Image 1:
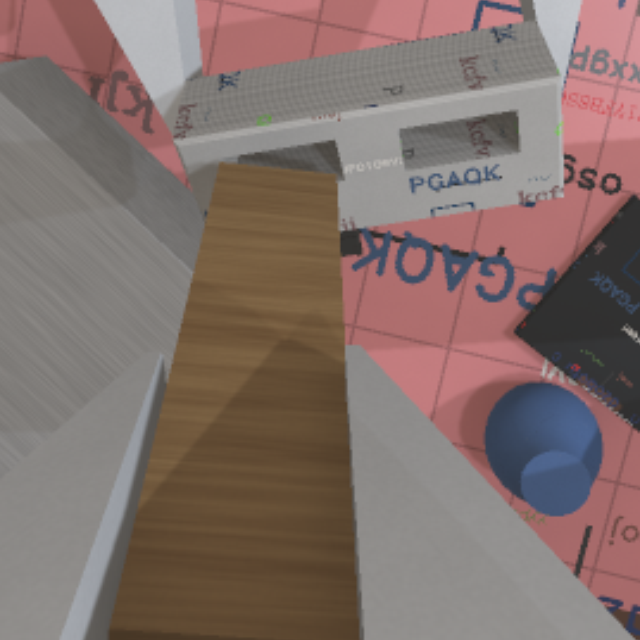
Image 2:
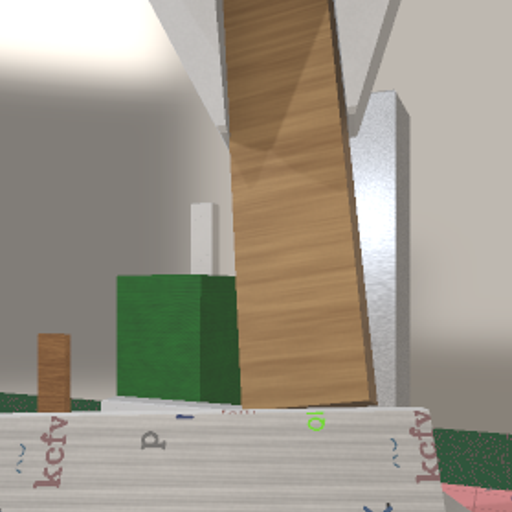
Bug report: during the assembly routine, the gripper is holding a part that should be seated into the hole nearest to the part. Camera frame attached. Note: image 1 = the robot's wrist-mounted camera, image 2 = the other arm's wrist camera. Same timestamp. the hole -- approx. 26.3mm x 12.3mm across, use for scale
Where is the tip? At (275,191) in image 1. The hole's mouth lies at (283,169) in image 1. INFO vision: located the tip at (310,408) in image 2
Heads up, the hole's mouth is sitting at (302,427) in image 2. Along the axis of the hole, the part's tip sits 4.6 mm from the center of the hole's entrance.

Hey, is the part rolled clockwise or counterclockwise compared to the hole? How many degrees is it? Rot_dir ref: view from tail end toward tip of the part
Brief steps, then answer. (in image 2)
Across its tip, its midline runs from (251,413) to (373,403)
Matched to the hole, that would run from (248,411) to (373,405)
So it's rolled about 18° clockwise
=> clockwise, 18 degrees
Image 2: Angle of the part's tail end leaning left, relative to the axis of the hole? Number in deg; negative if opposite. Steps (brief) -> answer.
Tip at (310,408)
50 mm back along its center line: (293,186)
If it were straight, that would be at (298,211)
The difference has a component of 3.6 px left
At about 4.24 px/mm, that's 3.6 / 4.24 = 0.8 mm
Its tail end leans asin(0.8 / 50) = 1° that way, so its tip points right
=> 1
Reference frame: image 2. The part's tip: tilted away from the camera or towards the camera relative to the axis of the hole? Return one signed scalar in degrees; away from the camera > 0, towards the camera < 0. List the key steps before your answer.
Tip at (310,408)
50 mm back along its center line: (293,186)
If it were straight, that would be at (298,211)
The difference has a component of 30.4 px towards the camera
At about 2.61 px/mm, that's 30.4 / 2.61 = 11.6 mm
Its tail end leans asin(11.6 / 50) = 13° that way, so its tip points away from the camera
=> 13
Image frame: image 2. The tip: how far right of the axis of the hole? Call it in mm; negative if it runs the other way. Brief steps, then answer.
Tip at (310,408), hole at (302,427)
Gap along the axis ≈ 4.6 mm
Pushed straight in, it lands at (312,430)
Its miss has a component of 9.4 px right
Scale that way ≈ 5.0 px/mm
Offset = 9.4 / 5.0 = 1.9 mm
=> 1.9
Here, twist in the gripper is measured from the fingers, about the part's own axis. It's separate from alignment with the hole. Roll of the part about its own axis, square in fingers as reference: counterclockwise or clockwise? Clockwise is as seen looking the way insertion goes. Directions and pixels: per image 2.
clockwise
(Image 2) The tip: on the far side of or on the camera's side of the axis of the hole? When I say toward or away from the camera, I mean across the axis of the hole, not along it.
far side
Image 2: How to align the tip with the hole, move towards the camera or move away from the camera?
towards
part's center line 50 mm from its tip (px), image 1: (262,338)
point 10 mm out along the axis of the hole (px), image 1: (282,200)
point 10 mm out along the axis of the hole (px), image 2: (300,380)
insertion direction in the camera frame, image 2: [0.01, 0.87, -0.50]
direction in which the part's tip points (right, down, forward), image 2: [0.05, 0.96, -0.29]
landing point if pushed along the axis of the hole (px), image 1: (276,177)
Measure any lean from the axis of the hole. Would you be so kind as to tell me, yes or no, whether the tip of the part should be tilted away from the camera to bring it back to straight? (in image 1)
No
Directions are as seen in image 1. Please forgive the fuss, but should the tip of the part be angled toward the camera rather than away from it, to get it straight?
Yes
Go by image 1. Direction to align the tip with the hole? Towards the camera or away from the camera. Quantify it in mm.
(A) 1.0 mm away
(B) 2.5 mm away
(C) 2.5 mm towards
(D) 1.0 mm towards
C
